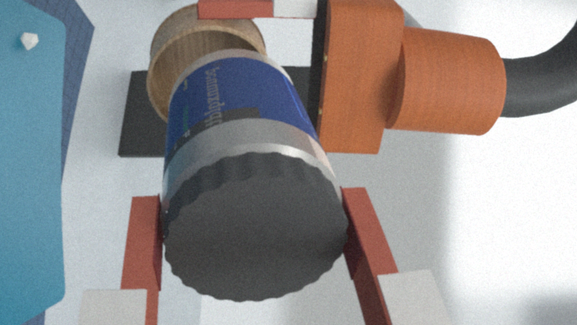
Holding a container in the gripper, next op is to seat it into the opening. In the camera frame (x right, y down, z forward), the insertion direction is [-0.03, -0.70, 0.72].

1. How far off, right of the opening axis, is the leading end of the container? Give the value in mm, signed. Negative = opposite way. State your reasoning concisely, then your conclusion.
Leading end at (233, 106), opening at (210, 85)
Gap along the axis ≈ 22.1 mm
Pushed straight in, it lands at (229, 86)
Its miss has a component of 19.5 px right
Scale that way ≈ 1.8 px/mm
Offset = 19.5 / 1.8 = 10.8 mm
=> 10.8
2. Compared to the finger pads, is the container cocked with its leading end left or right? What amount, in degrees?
left, 1°
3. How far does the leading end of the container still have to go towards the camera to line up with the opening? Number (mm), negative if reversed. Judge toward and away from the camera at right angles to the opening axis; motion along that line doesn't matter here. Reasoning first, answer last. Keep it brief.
Leading end at (233, 106), opening at (210, 85)
Gap along the axis ≈ 22.1 mm
Pushed straight in, it lands at (229, 86)
Its miss has a component of 3.0 px away from the camera
Scale that way ≈ 1.57 px/mm
Offset = 3.0 / 1.57 = 1.9 mm
=> 1.9
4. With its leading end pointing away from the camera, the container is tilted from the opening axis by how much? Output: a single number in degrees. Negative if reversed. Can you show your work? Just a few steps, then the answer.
Leading end at (233, 106)
50 mm back along its center line: (243, 165)
If it were straight, that would be at (242, 169)
The difference has a component of 4.2 px towards the camera
At about 1.84 px/mm, that's 4.2 / 1.84 = 2.3 mm
Its back end leans asin(2.3 / 50) = 3° that way, so its leading end points away from the camera
=> 3
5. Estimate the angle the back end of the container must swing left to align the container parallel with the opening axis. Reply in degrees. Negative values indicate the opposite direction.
1
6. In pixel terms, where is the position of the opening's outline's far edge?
(216, 133)
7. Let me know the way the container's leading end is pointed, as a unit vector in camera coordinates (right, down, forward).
[-0.04, -0.66, 0.75]
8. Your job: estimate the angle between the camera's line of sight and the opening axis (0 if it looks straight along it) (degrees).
28°
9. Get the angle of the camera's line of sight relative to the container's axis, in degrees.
29°
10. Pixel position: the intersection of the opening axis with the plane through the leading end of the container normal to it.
(211, 106)
